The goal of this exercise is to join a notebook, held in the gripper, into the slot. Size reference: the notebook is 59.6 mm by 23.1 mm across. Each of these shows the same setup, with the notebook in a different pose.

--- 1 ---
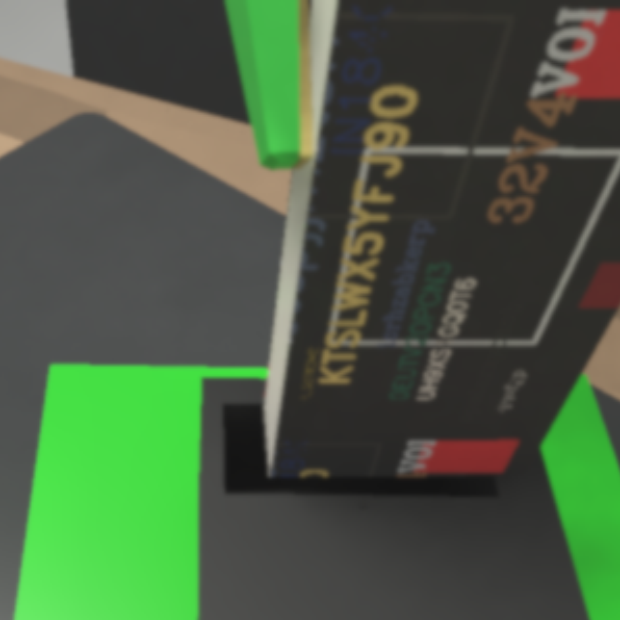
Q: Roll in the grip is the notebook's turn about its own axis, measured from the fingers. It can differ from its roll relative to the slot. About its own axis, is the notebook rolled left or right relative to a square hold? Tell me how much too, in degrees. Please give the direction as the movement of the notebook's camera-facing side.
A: 6° left
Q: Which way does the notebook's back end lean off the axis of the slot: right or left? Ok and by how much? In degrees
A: 0°
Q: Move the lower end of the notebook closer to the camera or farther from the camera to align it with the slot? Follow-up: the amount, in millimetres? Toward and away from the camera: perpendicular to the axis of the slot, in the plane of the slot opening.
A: 5.0 mm closer
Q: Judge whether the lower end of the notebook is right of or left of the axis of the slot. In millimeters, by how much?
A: 7.1 mm right
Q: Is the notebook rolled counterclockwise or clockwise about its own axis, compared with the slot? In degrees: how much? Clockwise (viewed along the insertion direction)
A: 1° counterclockwise
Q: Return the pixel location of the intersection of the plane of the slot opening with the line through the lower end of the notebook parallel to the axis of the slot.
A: (389, 441)
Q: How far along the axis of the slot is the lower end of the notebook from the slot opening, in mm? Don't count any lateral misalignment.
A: 0.4 mm

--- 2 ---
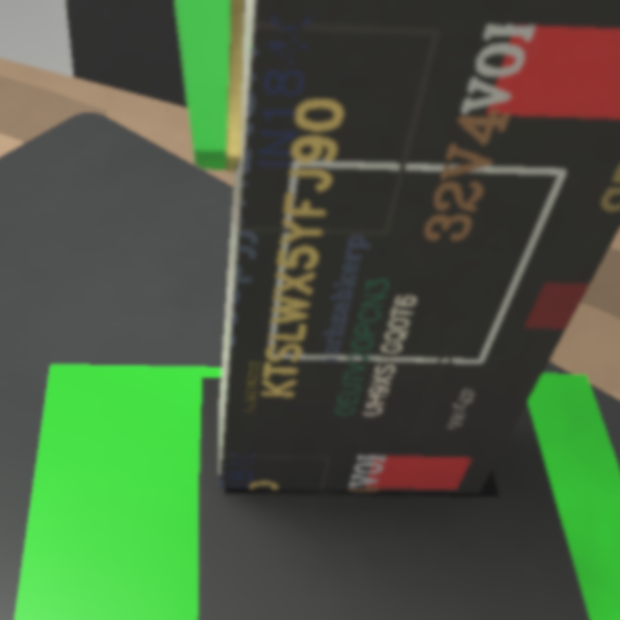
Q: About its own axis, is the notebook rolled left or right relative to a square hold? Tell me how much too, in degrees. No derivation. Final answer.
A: 1° left
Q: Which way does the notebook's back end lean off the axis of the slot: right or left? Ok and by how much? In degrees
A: 0°
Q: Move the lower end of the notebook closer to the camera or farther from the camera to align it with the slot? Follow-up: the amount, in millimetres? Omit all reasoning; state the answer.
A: 3.3 mm farther
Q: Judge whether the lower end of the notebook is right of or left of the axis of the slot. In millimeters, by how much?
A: 2.4 mm left
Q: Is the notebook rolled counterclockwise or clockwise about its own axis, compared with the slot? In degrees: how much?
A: 0°
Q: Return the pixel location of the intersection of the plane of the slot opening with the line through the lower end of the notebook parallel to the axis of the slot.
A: (343, 456)
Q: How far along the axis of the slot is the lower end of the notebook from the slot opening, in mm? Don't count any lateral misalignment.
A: 1.3 mm

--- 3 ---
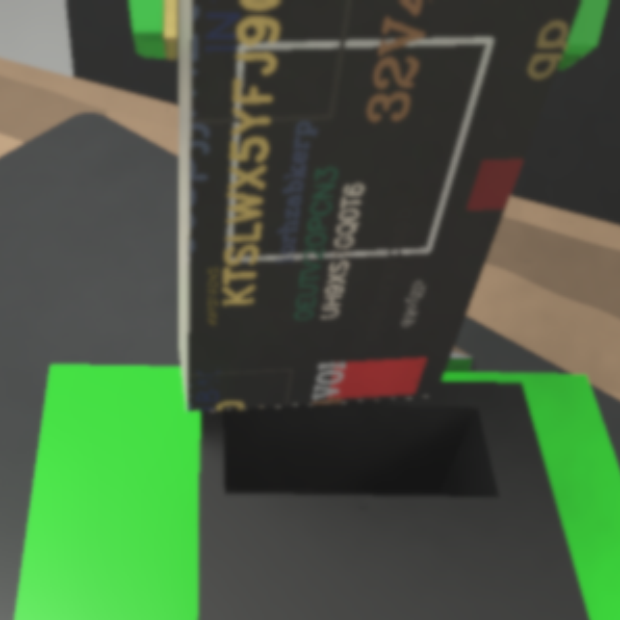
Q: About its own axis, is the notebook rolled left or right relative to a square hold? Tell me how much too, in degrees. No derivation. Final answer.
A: 6° right
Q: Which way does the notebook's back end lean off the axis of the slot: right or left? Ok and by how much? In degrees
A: 0°
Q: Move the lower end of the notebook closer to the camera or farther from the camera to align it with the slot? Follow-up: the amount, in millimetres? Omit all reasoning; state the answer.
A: 14.2 mm closer
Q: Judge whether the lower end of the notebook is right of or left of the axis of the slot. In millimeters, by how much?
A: 16.3 mm left
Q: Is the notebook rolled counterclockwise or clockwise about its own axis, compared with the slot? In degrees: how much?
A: 6° counterclockwise
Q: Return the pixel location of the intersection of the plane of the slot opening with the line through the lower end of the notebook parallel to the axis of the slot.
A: (300, 392)
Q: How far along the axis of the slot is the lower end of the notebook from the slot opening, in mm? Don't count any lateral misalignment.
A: 7.4 mm

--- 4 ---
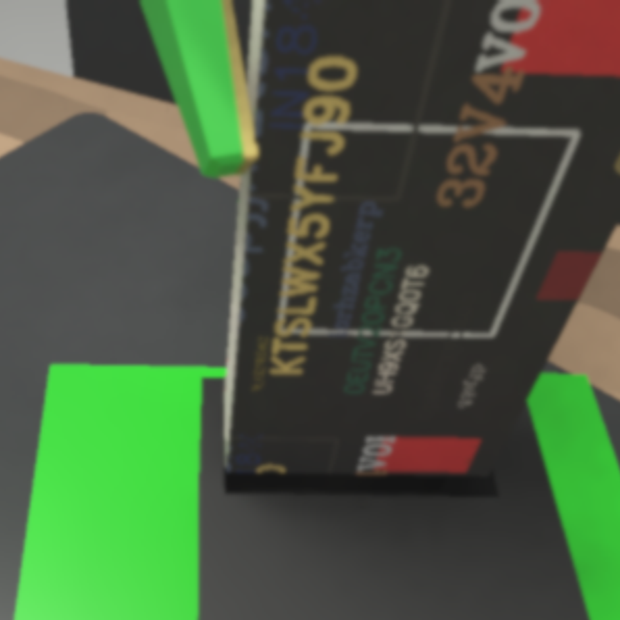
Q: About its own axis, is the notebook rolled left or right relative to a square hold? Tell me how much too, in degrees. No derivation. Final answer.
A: 14° left
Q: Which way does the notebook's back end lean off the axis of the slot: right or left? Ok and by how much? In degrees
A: 0°
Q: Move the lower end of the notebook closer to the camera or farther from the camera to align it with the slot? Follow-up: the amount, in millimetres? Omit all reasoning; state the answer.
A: 1.2 mm farther
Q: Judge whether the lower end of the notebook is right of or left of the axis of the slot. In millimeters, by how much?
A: 1.7 mm left
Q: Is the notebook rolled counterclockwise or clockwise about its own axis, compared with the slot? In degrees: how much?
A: 0°
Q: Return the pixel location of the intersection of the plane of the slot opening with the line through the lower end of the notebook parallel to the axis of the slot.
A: (348, 450)
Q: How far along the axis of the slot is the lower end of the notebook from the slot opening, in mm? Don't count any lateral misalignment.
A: 5.0 mm

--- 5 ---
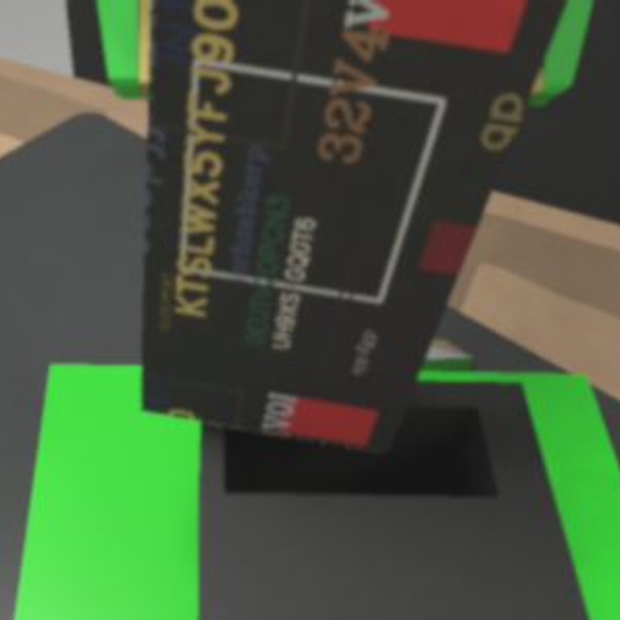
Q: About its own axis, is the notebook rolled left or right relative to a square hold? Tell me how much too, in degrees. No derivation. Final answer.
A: 9° left
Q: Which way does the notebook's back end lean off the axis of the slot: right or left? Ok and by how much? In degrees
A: 3° right
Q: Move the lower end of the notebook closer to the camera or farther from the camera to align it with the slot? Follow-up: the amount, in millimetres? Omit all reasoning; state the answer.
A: 8.0 mm closer
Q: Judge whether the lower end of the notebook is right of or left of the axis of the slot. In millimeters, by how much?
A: 23.2 mm left
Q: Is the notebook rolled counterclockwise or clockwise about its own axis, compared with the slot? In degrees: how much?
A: 9° clockwise
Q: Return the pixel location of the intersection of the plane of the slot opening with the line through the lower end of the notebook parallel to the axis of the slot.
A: (267, 406)
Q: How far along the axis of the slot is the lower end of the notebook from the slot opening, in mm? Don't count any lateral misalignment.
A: 2.0 mm

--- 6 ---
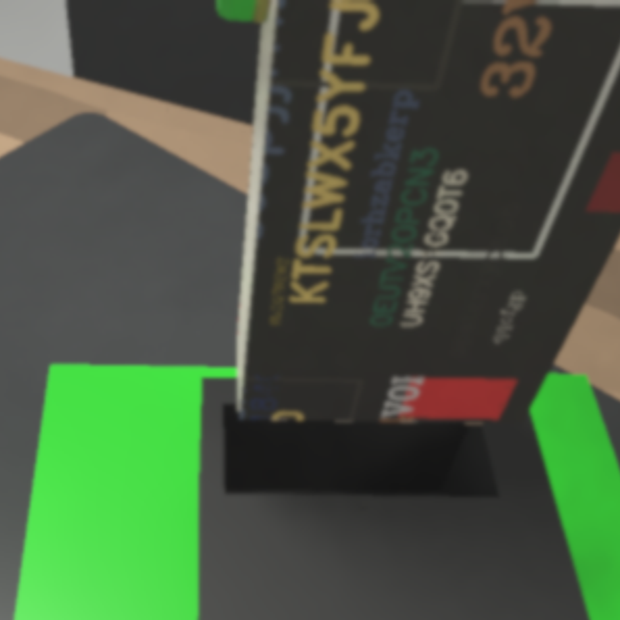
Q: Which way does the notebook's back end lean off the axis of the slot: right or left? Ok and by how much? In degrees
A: 0°
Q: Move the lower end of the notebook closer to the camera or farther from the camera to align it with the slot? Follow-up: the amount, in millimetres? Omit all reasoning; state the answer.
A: 0.0 mm
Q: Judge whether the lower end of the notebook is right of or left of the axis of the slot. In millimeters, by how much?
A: 0.0 mm
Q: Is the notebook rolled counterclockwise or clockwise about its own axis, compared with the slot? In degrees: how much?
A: 0°
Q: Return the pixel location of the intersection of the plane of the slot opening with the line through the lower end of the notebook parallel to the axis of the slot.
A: (356, 448)
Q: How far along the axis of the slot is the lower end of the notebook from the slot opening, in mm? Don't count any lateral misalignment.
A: 22.8 mm

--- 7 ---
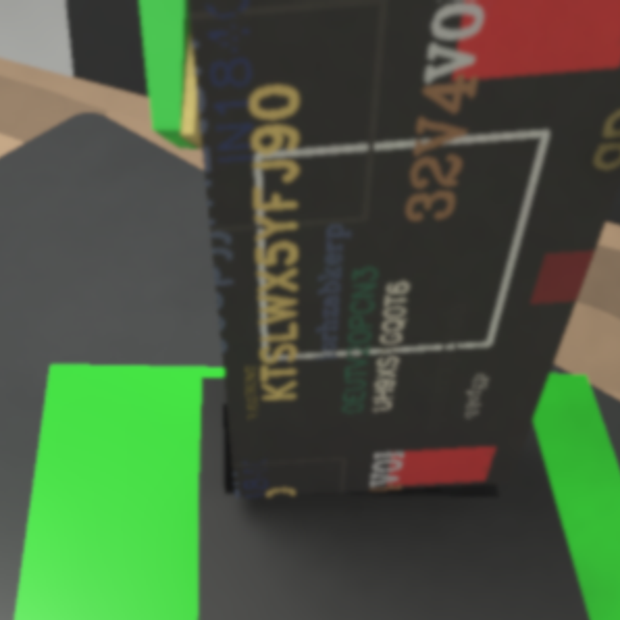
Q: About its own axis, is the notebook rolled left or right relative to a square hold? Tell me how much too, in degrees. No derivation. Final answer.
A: 18° right
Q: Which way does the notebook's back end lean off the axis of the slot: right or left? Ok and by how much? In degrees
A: 6° left
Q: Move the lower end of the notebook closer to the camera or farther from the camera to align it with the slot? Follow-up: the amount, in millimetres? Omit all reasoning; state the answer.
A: 6.7 mm farther
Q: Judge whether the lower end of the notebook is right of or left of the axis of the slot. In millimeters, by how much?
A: 2.1 mm right
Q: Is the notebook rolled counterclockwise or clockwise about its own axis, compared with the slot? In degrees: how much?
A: 0°
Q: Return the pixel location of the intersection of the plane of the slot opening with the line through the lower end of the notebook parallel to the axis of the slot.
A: (359, 472)
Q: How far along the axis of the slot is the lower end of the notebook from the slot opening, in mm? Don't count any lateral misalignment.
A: 7.8 mm

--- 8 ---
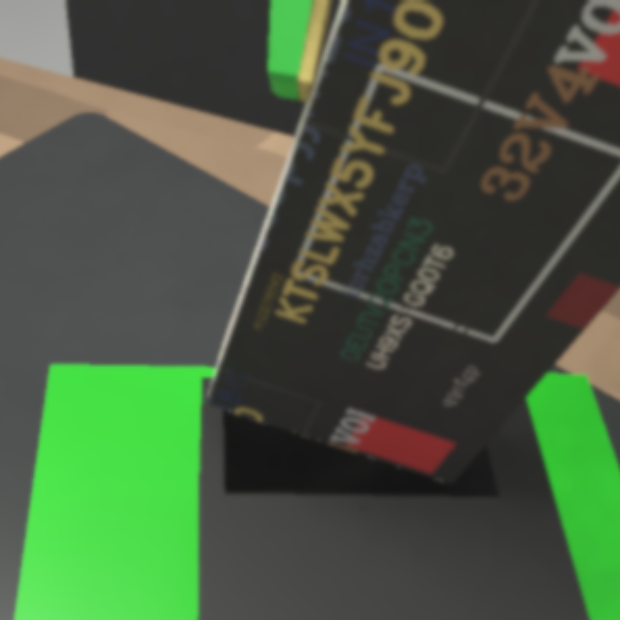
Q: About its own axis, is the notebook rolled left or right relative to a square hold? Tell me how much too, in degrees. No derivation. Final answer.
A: 0°
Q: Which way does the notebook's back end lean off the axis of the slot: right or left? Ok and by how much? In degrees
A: 11° right
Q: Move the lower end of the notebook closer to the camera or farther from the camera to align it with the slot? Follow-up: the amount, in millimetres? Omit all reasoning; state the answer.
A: 3.9 mm closer
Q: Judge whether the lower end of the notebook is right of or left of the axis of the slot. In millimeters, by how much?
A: 7.1 mm left
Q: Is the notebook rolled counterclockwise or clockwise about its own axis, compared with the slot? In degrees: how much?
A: 13° clockwise
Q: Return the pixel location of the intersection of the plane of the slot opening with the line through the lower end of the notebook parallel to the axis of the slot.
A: (330, 429)
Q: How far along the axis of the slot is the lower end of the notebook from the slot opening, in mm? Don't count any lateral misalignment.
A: 7.5 mm
